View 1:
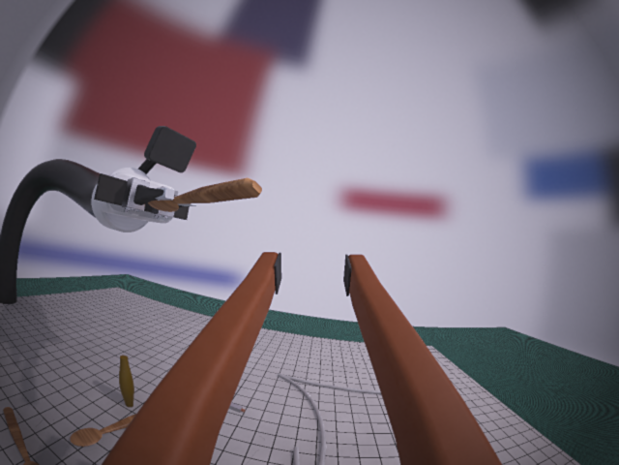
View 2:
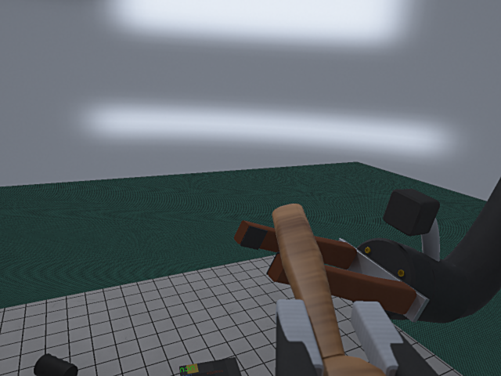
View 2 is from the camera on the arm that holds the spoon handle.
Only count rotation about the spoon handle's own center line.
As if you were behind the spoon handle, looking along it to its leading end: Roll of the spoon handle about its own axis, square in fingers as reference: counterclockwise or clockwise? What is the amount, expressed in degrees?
18 deg counterclockwise
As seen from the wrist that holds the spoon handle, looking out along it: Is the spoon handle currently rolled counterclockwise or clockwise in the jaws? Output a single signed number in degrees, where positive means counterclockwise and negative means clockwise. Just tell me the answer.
18
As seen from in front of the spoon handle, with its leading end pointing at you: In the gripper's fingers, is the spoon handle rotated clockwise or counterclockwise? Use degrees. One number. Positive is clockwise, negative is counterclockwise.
18
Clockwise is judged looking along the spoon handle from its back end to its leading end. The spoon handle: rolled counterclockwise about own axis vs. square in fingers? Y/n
yes
